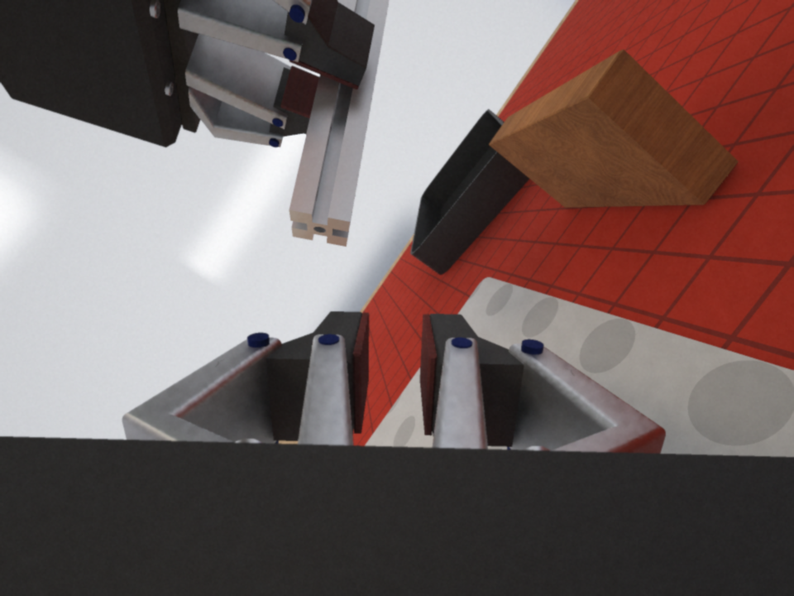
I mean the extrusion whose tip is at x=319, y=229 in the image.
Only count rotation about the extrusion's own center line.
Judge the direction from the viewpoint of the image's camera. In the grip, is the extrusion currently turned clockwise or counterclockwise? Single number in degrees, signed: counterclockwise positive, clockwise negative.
12

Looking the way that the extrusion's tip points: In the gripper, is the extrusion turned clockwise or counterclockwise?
clockwise
